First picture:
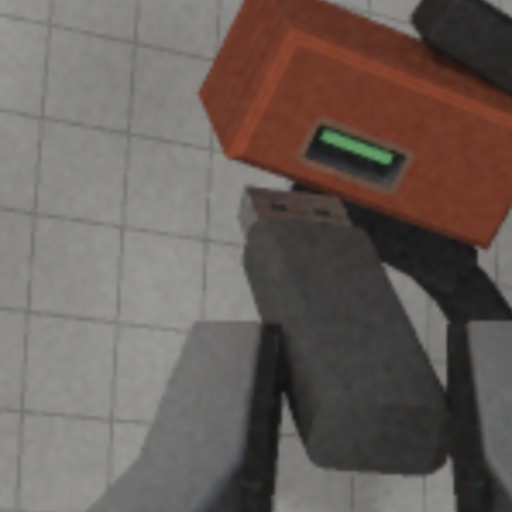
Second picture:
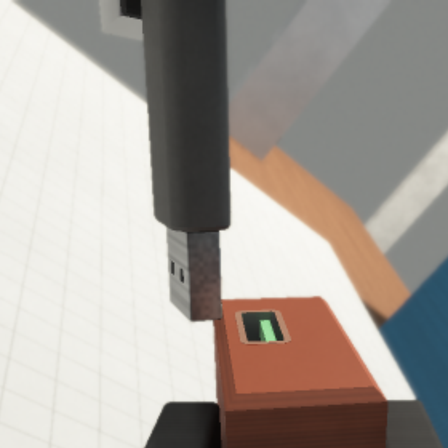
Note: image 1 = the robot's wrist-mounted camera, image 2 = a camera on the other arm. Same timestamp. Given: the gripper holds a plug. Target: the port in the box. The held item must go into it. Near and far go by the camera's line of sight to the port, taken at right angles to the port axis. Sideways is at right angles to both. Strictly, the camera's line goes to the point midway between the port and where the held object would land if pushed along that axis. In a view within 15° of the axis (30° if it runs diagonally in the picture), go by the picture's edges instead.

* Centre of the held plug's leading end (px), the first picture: [288, 207]
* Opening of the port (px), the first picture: [355, 156]
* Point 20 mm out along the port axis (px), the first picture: [400, 230]
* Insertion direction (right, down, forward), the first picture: [-0.25, -0.47, 0.85]
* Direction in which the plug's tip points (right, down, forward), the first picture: [-0.21, -0.44, 0.87]
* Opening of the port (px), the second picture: [261, 326]
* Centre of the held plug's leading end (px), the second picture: [195, 310]
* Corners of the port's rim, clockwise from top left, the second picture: [240, 312], [274, 311], [284, 340], [247, 342]
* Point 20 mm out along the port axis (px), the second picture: [259, 175]
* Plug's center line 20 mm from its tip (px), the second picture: [188, 162]
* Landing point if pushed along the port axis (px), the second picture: [195, 316]
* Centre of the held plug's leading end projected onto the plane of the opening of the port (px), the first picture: [286, 204]

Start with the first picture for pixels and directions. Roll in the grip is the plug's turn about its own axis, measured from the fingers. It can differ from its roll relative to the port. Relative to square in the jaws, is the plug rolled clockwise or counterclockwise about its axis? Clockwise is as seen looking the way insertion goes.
Clockwise

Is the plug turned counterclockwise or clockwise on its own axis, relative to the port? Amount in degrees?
14 degrees counterclockwise

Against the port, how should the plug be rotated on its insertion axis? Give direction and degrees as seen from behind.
Clockwise 14°

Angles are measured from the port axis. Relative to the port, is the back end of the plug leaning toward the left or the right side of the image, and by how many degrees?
Toward the left side, 2 degrees

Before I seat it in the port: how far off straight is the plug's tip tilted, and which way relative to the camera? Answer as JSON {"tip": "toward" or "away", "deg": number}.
{"tip": "away", "deg": 3}

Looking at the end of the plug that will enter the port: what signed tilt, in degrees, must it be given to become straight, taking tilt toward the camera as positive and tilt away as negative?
3°

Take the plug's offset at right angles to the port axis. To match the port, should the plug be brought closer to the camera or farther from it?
Closer

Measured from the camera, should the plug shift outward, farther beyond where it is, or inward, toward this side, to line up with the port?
Inward

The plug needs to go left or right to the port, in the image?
Right

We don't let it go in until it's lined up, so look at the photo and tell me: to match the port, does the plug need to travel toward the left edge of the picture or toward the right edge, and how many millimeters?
Toward the right edge, 10.1 mm

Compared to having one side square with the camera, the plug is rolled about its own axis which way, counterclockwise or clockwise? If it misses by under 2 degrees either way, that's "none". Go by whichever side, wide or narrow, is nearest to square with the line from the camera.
Clockwise

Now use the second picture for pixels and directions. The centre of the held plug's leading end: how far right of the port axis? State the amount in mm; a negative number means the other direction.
-9.0

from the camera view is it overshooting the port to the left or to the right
to the left

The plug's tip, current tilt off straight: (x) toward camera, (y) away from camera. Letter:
x

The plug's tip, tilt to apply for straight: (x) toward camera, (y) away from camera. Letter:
y
